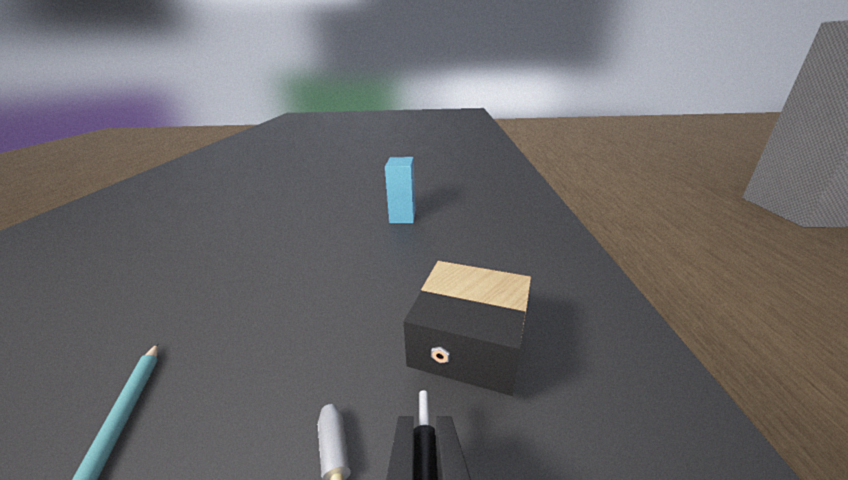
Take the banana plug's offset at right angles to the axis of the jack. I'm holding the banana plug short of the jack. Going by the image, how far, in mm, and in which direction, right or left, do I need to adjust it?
0.8 mm, right
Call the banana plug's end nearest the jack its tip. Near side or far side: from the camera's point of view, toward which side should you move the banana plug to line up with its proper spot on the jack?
Far side
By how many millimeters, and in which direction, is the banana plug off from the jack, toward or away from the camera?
2.0 mm toward the camera
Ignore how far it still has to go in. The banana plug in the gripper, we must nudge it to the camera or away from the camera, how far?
Away from the camera, 2.0 mm.
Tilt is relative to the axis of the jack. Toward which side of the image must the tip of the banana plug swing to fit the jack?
Right
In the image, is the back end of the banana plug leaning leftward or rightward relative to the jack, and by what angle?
Rightward, 20.3°
